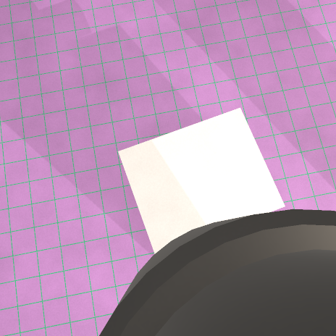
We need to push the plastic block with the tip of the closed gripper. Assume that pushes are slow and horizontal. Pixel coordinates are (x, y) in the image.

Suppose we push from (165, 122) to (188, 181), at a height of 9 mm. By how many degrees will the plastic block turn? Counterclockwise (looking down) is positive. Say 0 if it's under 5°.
0
